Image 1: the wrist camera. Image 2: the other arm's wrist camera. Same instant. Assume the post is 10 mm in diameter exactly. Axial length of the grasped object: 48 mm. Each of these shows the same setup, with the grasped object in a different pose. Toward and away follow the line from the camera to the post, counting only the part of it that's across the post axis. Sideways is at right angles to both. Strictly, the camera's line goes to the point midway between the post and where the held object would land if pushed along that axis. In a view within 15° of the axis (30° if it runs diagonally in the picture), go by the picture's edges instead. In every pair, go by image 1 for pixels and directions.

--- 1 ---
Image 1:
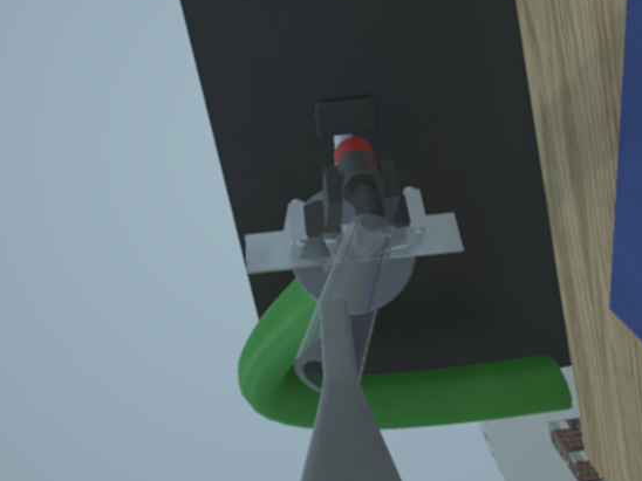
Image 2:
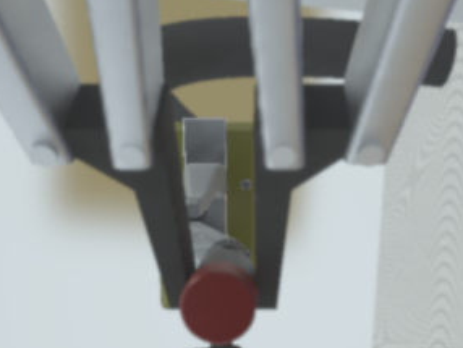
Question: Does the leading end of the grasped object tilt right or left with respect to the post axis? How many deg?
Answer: 22° right
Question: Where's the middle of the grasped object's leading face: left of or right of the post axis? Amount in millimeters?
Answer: 1.4 mm left
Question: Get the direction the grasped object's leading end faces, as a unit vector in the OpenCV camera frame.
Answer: [0.35, -0.48, 0.80]

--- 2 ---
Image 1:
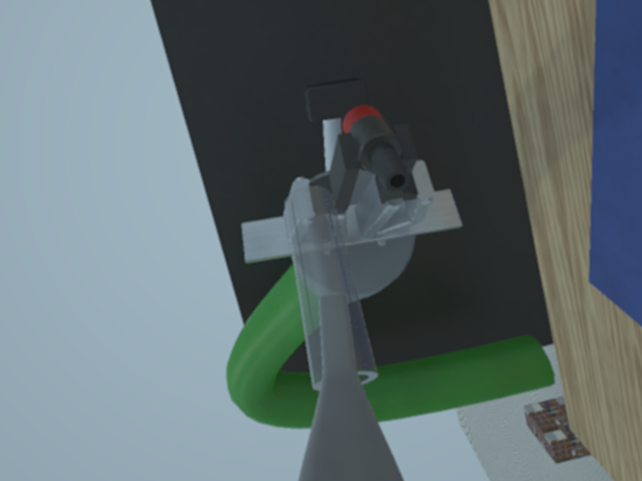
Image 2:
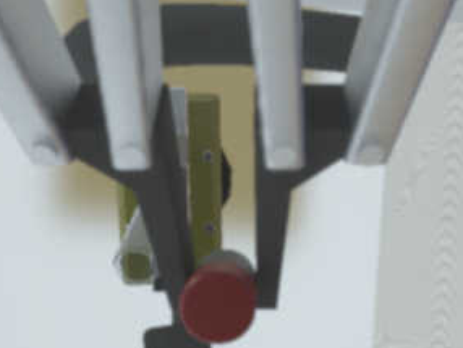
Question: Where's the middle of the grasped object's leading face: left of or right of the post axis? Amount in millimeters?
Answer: 27.2 mm left
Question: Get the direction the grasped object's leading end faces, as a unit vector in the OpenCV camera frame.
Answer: [-0.15, -0.73, 0.67]
